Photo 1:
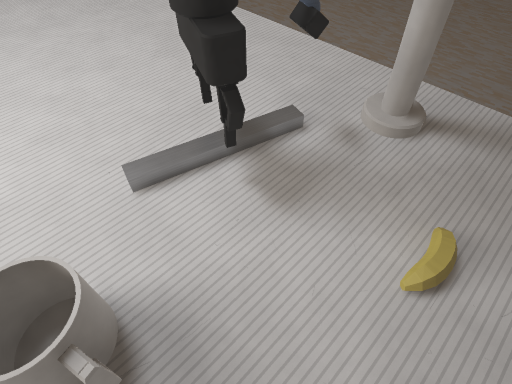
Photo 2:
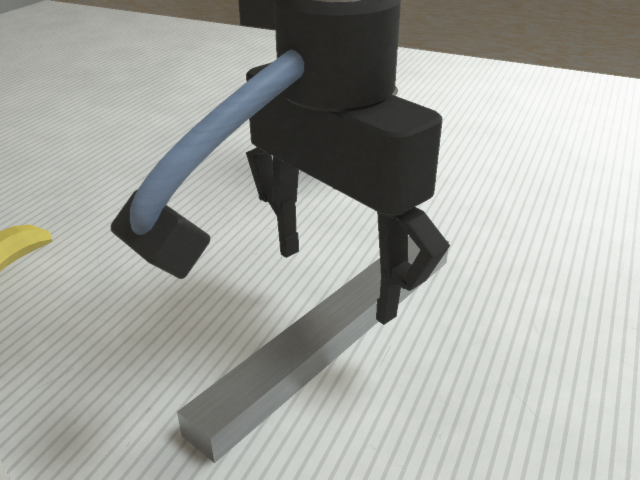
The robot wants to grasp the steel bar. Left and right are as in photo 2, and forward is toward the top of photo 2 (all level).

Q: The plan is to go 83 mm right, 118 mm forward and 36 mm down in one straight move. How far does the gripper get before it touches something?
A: All the way
